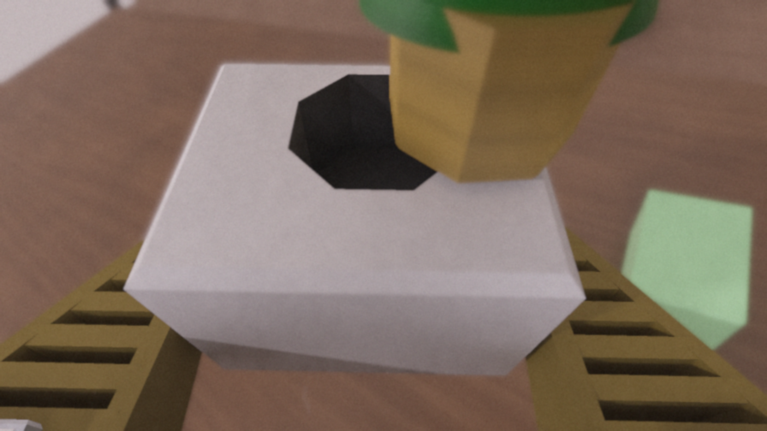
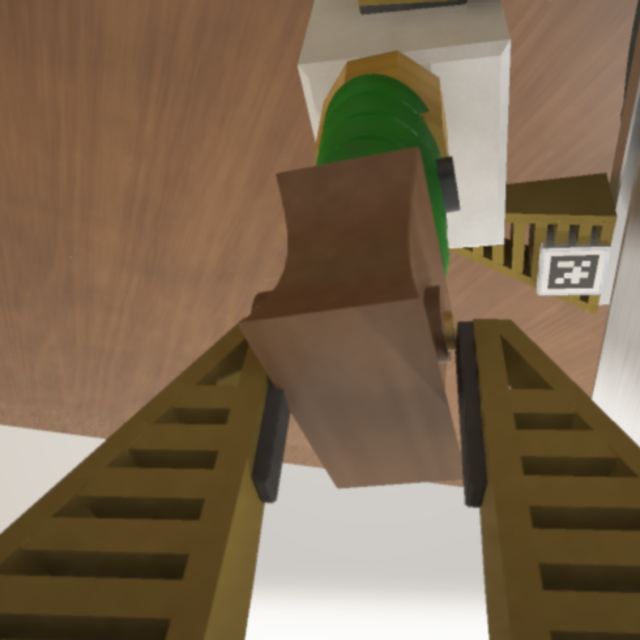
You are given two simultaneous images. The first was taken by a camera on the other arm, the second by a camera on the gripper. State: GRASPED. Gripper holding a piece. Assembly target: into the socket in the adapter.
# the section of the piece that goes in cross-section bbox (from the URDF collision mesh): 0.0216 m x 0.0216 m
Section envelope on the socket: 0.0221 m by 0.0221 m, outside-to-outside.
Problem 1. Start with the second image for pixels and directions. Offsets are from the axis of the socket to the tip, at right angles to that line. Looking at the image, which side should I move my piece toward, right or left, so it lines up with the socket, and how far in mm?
Right, 1.8 mm

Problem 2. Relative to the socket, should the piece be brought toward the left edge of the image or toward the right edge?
It should be brought toward the right edge.

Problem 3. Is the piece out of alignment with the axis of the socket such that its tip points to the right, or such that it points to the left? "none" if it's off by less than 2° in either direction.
none

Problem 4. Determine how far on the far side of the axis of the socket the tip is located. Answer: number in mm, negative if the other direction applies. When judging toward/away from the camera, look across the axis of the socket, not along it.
-12.6

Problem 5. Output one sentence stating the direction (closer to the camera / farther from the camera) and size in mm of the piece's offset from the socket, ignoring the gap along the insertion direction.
The piece is 12.6 mm closer to the camera.

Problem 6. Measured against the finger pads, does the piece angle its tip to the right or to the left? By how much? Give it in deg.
0°
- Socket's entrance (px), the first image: (376, 125)
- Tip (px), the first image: (475, 121)
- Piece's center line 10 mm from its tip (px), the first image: (493, 49)
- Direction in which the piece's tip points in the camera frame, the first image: [0.00, 0.58, 0.82]
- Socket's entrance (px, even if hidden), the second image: (392, 164)
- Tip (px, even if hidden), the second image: (385, 109)
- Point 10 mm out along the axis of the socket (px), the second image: (391, 194)
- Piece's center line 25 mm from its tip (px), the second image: (381, 188)
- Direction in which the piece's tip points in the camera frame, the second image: [0.04, -0.76, 0.65]
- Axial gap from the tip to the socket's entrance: 1.0 mm
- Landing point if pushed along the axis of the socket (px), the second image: (385, 106)
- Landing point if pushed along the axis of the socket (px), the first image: (474, 127)
